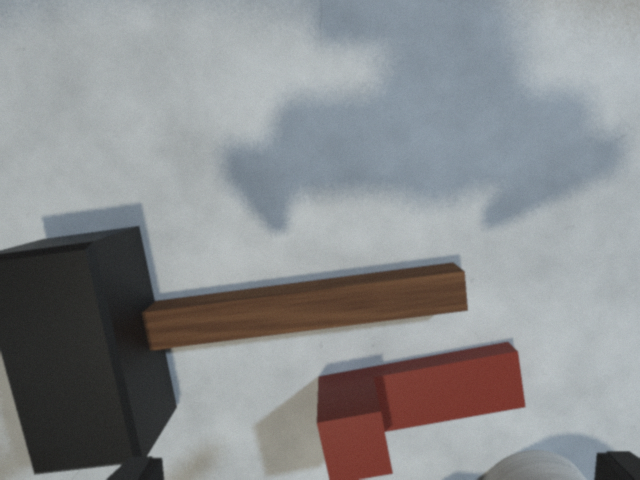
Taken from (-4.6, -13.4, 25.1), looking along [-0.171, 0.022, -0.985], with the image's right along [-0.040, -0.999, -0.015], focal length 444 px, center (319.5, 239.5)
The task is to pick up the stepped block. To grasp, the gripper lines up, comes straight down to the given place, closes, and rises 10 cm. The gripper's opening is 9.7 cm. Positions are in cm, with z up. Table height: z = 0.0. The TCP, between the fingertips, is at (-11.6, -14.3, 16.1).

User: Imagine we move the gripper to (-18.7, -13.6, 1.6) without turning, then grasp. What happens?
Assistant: It's held firmly, and lifts cleanly.

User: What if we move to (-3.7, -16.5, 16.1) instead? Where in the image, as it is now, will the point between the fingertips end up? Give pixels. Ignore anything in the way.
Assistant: (483, 111)

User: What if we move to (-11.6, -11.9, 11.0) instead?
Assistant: (288, 372)

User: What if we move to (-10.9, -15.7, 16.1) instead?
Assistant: (437, 443)

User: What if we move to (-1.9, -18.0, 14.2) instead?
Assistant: (521, 36)

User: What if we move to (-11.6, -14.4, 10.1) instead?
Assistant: (362, 358)
